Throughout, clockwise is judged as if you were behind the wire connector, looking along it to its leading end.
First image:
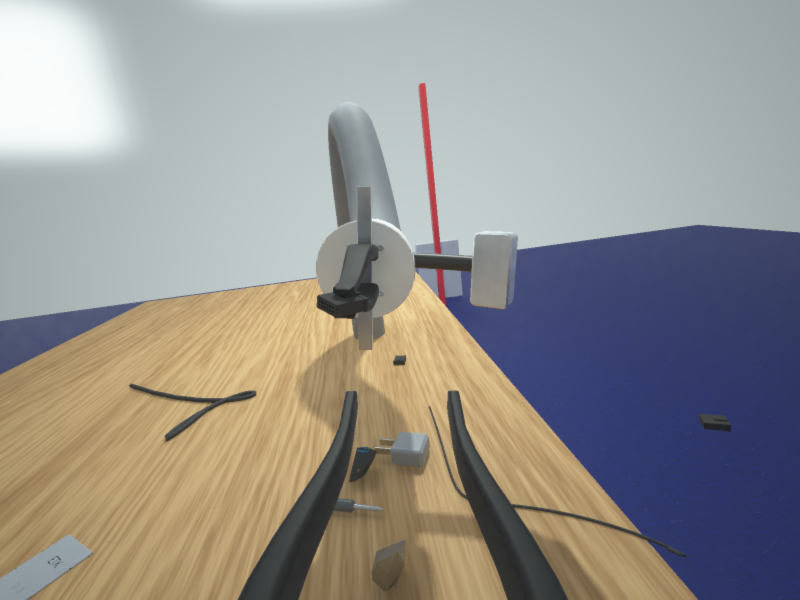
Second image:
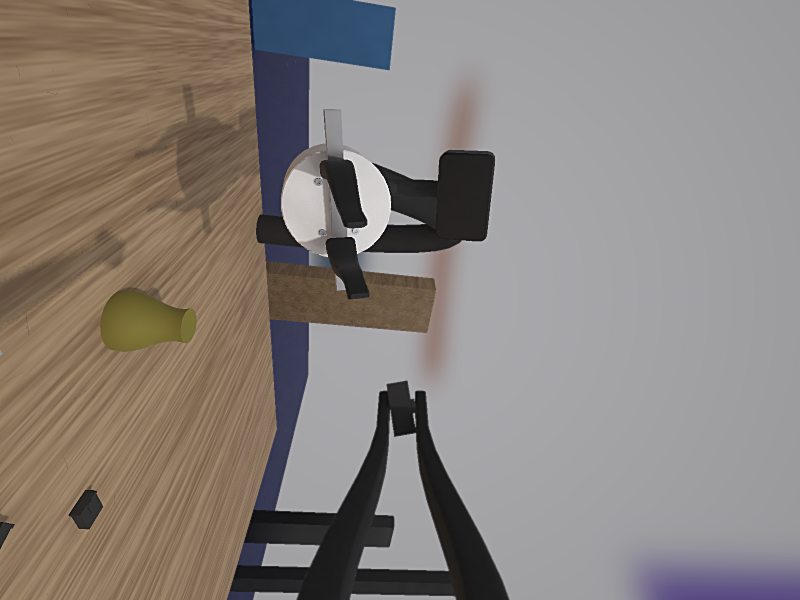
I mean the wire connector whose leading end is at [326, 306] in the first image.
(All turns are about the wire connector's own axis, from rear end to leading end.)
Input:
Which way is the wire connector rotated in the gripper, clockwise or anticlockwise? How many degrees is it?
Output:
9 degrees anticlockwise
